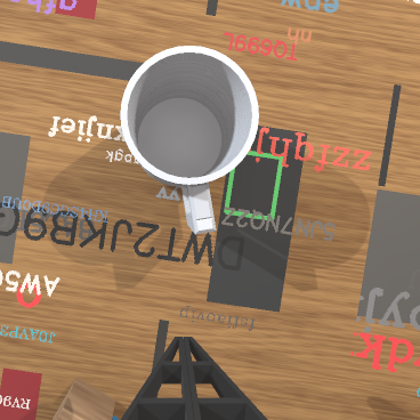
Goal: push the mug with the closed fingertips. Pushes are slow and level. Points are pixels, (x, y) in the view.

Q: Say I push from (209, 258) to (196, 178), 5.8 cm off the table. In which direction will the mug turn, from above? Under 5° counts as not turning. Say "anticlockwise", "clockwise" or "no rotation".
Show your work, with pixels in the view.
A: In the view, it goes mostly up.
The center of mass is at (184, 141). Projected to the push's height, it's at (187, 136).
The push's line passes through the center of mass.
Pushing up, through the center of mass, slides it with almost no turn.
Answer: no rotation
